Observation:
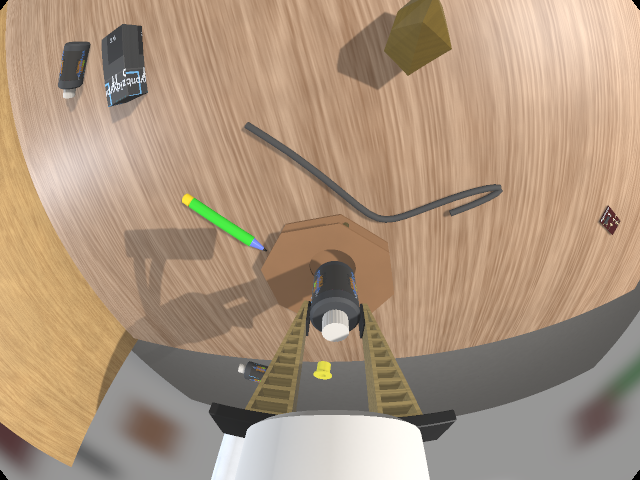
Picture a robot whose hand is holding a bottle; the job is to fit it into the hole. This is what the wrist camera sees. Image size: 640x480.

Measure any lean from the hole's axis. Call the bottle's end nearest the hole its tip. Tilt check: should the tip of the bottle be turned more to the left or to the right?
right
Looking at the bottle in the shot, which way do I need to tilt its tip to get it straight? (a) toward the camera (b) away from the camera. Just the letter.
a
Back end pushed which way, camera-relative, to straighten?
Away from the camera.
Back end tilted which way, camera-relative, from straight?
Toward the camera.
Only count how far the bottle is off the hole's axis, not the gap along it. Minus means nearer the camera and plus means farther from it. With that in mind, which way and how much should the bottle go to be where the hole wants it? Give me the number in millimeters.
+1.8 mm
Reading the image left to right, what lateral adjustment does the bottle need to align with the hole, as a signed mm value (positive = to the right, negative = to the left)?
-2.5 mm
